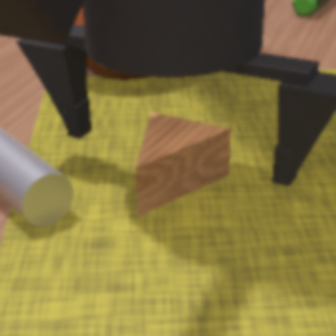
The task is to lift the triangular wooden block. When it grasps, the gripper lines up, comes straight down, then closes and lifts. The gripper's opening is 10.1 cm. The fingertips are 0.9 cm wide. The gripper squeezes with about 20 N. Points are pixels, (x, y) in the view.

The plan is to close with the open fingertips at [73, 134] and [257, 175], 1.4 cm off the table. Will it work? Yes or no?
Yes
